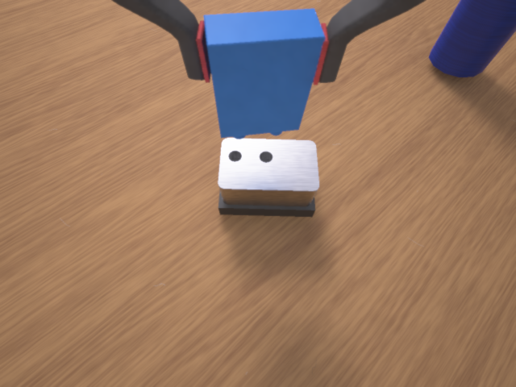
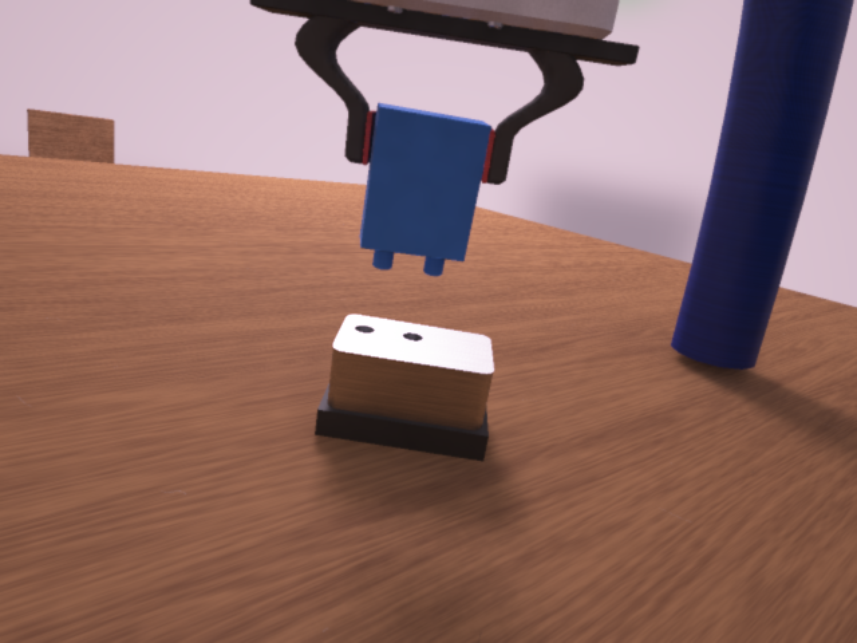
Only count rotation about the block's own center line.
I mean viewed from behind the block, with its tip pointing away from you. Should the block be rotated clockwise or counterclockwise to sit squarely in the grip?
Clockwise
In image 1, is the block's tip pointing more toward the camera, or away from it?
Away
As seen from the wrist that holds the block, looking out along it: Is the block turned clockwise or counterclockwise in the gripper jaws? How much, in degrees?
Counterclockwise, 10°
